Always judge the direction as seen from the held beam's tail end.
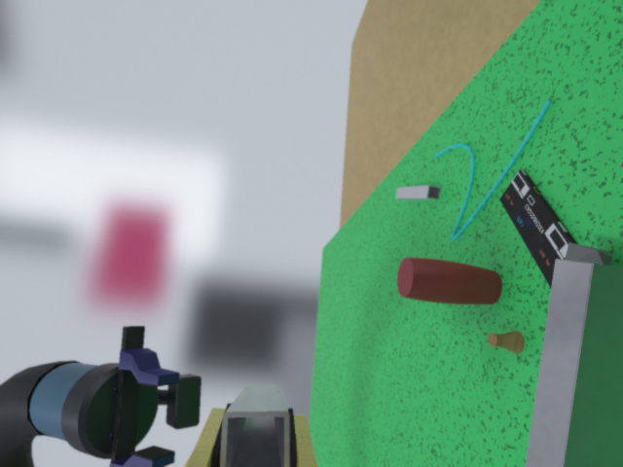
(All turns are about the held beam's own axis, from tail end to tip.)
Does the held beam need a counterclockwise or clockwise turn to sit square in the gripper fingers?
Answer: Clockwise
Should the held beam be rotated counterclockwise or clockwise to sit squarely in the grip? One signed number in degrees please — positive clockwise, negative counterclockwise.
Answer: 5
